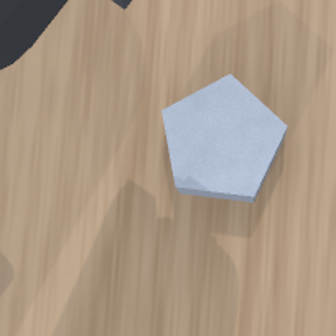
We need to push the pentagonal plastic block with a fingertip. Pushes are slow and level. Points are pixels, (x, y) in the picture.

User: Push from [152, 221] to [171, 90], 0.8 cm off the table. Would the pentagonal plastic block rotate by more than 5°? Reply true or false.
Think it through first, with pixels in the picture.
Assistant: In the picture, it goes mostly up.
The center of mass is at [222, 143].
The push's line passes left of the center of mass.
Pushing up, left of the center of mass, turns it clockwise.
Answer: true
